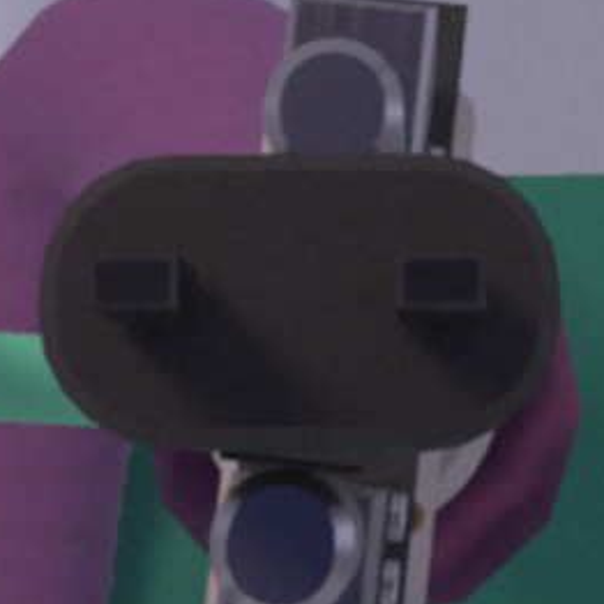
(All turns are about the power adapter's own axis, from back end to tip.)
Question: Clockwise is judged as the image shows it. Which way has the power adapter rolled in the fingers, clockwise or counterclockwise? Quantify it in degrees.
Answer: counterclockwise, 7 degrees

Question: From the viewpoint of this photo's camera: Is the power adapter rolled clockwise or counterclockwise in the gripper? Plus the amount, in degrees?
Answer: counterclockwise, 7 degrees

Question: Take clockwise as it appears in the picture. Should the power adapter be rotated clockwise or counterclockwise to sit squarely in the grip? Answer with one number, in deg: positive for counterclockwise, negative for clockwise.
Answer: -7

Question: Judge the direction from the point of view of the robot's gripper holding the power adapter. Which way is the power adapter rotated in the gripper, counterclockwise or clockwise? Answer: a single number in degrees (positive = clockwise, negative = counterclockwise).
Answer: +7
